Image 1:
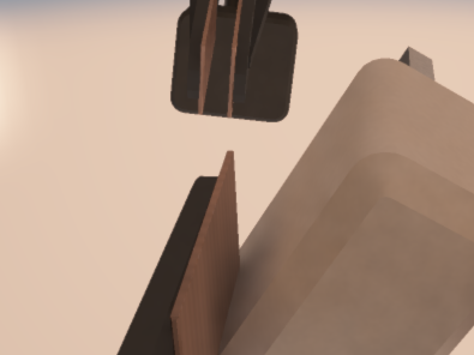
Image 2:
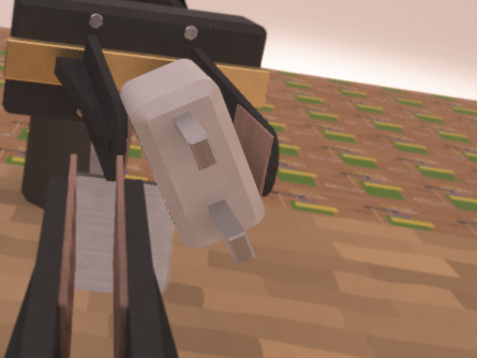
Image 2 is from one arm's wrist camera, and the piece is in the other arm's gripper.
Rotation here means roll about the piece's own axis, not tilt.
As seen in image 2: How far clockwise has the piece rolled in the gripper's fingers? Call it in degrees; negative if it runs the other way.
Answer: -30

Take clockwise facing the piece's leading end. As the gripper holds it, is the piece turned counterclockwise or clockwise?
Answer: Counterclockwise

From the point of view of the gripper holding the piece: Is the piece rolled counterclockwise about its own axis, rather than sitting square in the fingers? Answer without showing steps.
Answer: No

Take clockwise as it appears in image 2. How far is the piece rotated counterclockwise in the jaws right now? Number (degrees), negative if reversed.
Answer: +30
